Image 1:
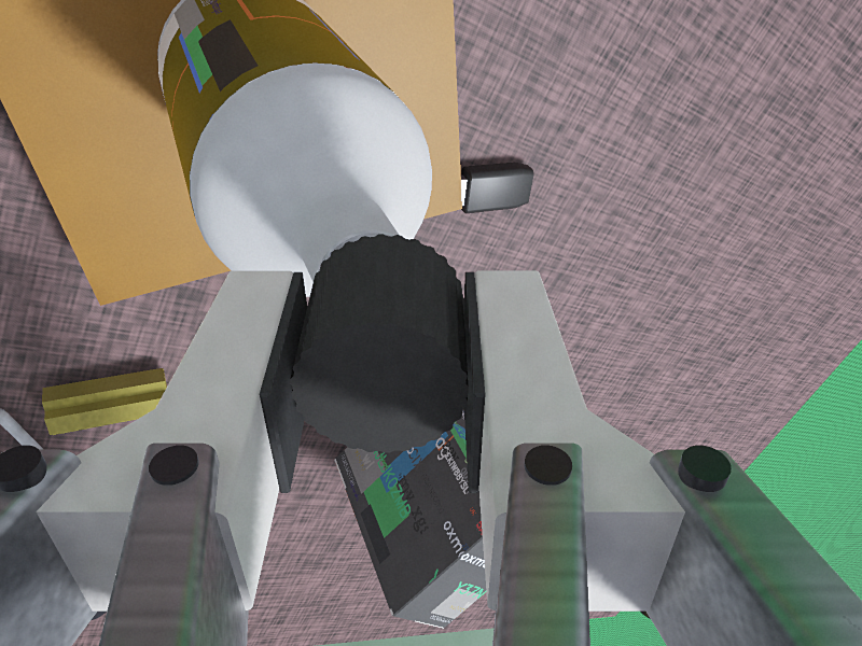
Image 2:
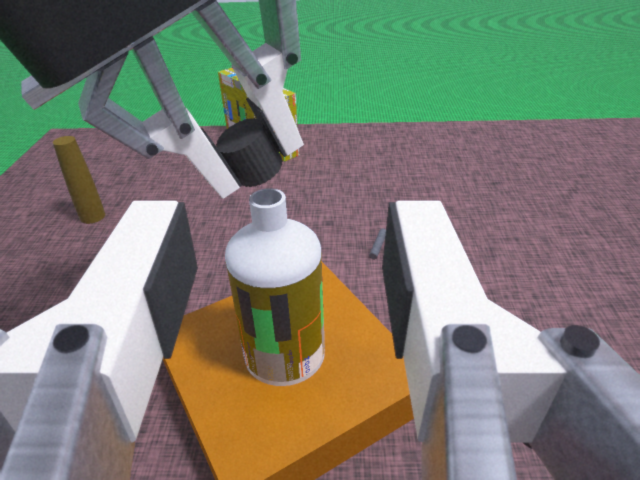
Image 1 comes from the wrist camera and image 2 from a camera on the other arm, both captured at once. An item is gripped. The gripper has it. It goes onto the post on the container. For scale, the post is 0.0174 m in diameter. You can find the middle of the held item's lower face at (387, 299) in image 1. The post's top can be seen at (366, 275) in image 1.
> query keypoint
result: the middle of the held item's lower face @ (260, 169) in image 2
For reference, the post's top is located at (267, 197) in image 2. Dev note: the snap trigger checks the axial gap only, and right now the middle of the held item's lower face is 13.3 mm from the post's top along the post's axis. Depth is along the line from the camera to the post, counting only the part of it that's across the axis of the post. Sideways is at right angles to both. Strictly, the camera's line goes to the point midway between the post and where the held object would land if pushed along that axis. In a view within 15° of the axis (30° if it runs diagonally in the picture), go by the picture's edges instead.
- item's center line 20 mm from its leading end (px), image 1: (380, 389)
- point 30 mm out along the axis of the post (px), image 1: (430, 389)
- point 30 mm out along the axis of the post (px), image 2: (260, 140)
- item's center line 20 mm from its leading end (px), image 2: (240, 136)
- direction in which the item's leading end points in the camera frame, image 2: [0.36, 0.63, 0.68]
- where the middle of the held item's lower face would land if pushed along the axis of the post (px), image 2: (263, 193)
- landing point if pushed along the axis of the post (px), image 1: (362, 255)
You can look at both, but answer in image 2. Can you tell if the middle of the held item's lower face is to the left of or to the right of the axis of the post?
left
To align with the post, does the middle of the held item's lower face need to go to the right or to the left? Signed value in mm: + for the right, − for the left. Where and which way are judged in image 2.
2
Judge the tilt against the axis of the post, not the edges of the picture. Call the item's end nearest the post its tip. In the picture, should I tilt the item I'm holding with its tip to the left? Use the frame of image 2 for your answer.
Yes
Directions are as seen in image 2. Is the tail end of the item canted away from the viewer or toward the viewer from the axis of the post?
toward
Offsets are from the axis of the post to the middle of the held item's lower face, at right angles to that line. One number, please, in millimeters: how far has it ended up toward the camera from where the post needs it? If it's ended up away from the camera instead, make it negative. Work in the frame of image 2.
-4 mm
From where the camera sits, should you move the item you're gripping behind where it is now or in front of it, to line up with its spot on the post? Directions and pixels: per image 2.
In front
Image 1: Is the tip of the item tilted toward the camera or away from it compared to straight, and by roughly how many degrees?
Away from the camera, 9°
